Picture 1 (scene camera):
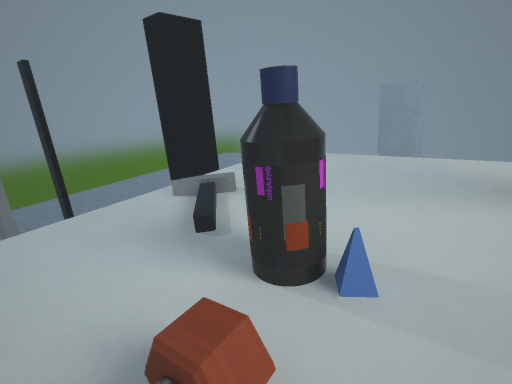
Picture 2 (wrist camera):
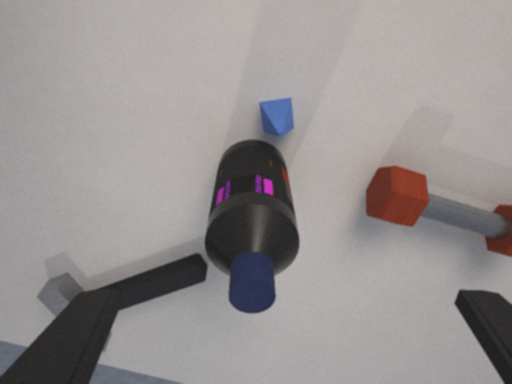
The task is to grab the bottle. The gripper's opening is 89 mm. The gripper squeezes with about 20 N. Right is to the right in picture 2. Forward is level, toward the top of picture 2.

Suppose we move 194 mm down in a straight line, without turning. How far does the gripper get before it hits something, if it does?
All the way
